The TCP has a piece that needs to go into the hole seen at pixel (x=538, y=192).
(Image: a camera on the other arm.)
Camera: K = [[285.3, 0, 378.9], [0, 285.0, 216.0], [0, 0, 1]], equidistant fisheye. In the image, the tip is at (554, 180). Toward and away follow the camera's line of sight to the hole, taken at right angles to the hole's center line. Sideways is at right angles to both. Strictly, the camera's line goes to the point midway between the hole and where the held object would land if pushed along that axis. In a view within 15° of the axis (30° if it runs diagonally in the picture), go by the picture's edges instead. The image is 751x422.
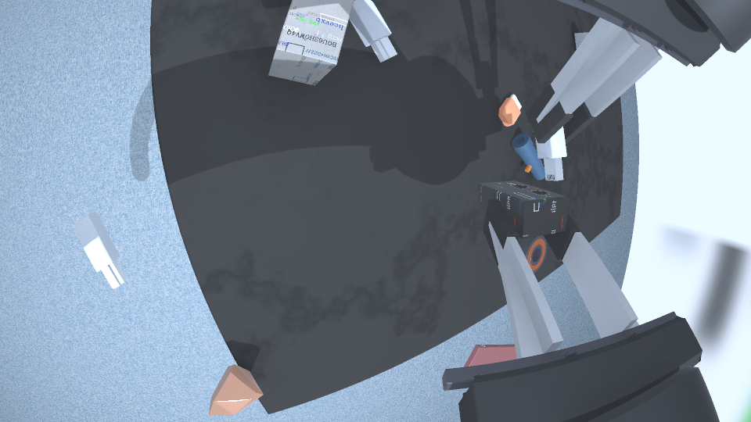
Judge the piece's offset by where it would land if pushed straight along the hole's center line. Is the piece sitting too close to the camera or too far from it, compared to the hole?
Too far
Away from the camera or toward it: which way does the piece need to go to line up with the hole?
toward
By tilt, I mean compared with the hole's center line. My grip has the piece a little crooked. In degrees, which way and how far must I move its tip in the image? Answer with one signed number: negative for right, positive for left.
6°
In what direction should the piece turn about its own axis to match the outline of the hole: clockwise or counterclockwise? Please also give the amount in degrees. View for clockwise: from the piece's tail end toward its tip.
Unclear from this view: probably between 12 degrees clockwise and 17 degrees counterclockwise. I'd look again from closer, or from another side.
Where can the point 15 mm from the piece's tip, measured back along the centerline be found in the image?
(552, 157)
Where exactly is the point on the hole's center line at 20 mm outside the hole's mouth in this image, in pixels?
(539, 157)
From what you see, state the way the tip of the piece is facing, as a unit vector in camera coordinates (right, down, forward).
[0.16, 0.97, 0.17]
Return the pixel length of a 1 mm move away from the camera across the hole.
0.3
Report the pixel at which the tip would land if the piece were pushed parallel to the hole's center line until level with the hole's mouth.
(554, 183)
